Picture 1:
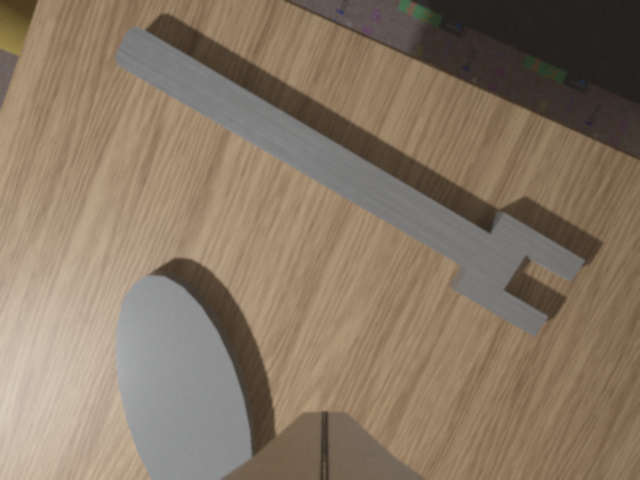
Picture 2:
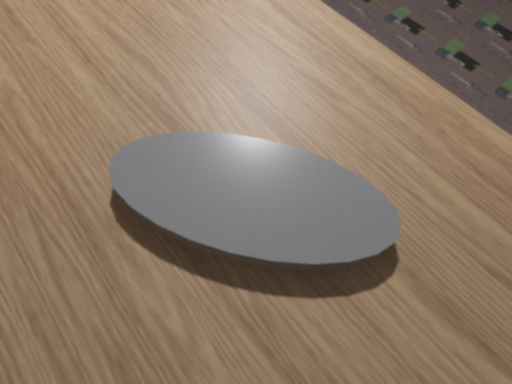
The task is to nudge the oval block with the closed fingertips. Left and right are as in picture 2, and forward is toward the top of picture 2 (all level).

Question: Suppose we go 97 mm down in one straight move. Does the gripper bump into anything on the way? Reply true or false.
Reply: false
